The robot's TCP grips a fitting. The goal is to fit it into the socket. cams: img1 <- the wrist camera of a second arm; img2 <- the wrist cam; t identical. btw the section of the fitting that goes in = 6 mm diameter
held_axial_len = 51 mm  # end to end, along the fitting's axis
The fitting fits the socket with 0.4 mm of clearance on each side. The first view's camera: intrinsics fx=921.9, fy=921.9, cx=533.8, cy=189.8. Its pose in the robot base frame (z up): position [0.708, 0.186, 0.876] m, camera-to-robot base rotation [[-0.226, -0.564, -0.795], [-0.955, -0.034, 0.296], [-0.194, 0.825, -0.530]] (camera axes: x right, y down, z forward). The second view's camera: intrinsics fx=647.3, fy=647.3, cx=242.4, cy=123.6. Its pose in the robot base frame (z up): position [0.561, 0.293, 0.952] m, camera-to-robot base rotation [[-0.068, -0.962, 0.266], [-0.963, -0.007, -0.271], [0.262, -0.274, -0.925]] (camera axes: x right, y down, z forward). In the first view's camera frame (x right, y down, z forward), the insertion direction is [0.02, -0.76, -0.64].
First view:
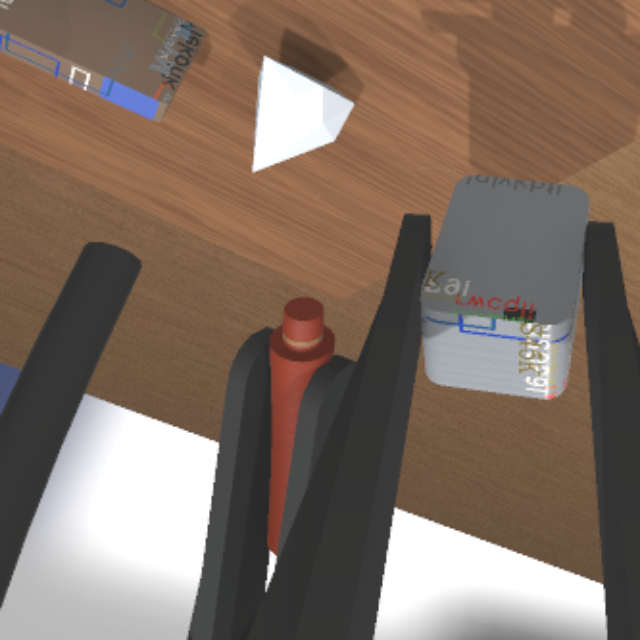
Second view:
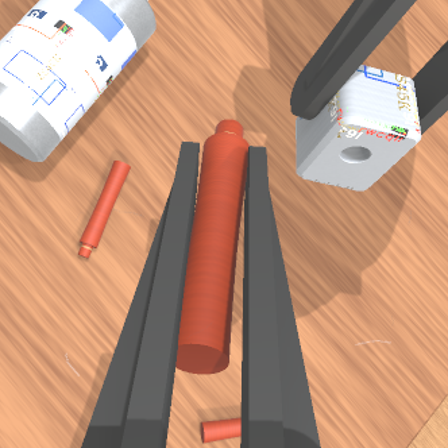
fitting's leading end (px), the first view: (303, 308)
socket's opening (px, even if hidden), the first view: (498, 331)
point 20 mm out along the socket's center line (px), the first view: (498, 415)
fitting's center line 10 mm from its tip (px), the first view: (301, 359)
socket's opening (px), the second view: (355, 154)
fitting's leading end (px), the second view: (229, 128)
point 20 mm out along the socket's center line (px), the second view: (361, 237)
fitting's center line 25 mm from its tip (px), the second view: (216, 222)
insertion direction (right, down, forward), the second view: [0.04, -0.82, 0.57]
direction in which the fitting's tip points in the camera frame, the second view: [0.08, -0.68, 0.73]
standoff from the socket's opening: 1 mm
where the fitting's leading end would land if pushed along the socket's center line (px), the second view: (229, 126)
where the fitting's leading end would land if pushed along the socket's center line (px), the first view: (303, 305)

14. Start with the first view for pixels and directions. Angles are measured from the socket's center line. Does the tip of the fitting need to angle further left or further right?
Further left

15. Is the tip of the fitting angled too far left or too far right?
Too far right

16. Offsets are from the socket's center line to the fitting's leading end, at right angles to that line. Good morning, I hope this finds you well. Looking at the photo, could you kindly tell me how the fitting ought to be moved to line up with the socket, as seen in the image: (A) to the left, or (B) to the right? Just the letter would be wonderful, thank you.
B

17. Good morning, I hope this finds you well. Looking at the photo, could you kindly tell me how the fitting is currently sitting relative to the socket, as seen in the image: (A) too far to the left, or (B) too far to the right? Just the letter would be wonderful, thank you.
A

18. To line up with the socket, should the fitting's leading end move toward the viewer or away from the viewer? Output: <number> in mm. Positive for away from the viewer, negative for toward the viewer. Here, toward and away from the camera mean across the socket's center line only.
-10

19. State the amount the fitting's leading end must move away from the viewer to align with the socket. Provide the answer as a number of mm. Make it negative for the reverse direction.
-10

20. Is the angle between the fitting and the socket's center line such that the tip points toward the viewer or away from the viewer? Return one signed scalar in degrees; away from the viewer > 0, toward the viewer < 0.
8

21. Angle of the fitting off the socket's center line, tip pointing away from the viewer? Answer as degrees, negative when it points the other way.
8
